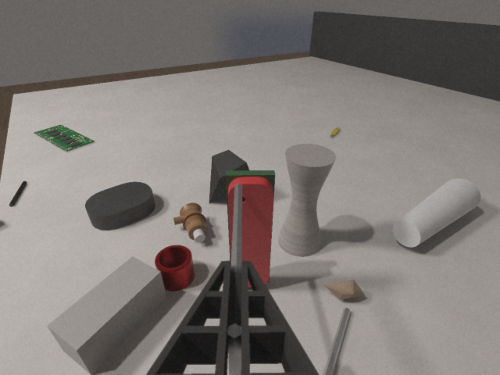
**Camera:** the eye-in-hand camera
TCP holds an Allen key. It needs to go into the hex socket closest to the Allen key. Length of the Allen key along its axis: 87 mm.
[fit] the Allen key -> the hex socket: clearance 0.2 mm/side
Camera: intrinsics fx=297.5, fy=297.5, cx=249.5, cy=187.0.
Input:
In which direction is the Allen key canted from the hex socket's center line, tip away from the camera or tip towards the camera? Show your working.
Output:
Tip at (238, 186)
50 mm back along its center line: (236, 251)
If it were straight, that would be at (236, 256)
The difference has a component of 5.1 px towards the camera
At about 1.81 px/mm, that's 5.1 / 1.81 = 2.8 mm
Its rear end leans asin(2.8 / 50) = 3° that way, so its tip points away from the camera
=> Away
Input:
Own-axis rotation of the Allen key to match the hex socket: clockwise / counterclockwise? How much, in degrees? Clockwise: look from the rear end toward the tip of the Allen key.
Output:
Hard to tell from this view: somewhere between 6° clockwise and 30° counterclockwise. A closer look or another angle would help.
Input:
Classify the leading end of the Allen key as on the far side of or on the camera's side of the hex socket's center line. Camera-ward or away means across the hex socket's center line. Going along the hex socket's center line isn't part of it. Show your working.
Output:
Tip at (238, 186), hex socket at (241, 199)
Gap along the axis ≈ 1.4 mm
Pushed straight in, it lands at (238, 185)
Its miss has a component of 14.5 px towards the camera
Scale that way ≈ 1.5 px/mm
Offset = 14.5 / 1.5 = 9.7 mm
=> Camera's side
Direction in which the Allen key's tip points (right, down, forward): [-0.02, -0.51, 0.86]
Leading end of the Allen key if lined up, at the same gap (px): (241, 201)
